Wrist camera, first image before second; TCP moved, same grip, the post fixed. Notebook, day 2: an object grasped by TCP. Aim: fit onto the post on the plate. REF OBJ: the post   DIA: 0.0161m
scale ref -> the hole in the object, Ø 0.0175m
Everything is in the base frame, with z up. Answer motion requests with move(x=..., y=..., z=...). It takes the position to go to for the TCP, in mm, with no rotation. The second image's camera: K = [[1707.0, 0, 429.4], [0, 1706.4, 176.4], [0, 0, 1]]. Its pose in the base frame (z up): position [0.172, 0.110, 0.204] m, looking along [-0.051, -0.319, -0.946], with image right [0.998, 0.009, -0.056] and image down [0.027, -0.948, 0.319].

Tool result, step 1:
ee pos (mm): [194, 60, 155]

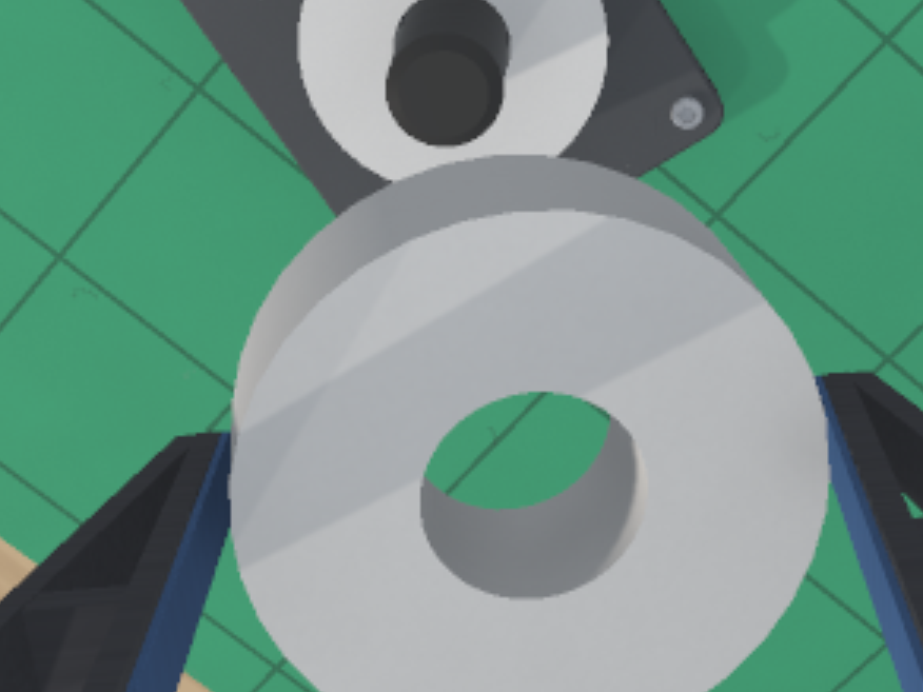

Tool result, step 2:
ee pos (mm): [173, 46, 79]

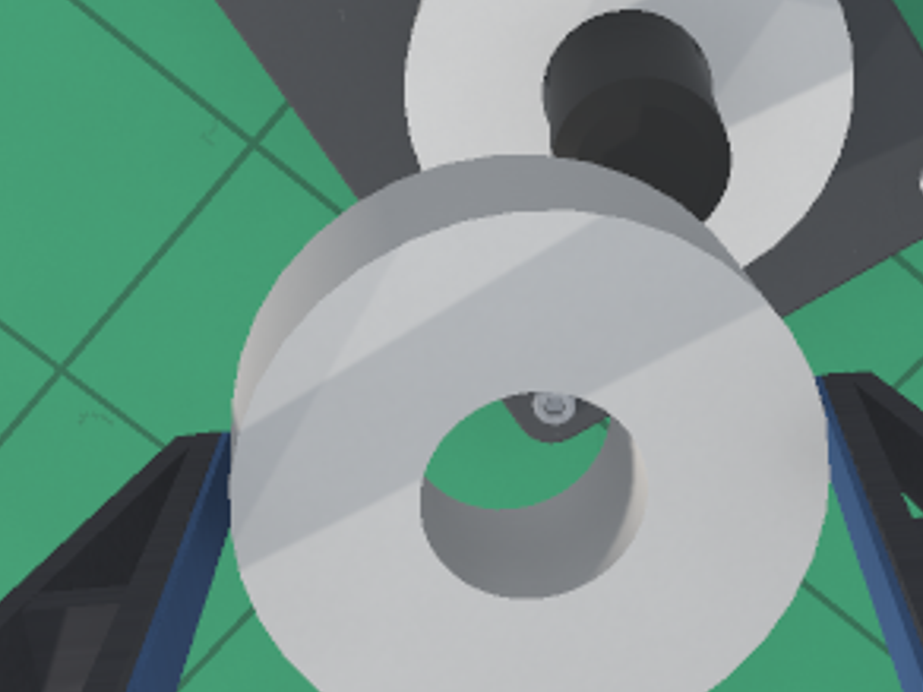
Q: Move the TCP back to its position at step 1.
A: move(x=194, y=60, z=155)
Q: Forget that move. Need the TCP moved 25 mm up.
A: move(x=173, y=46, z=104)
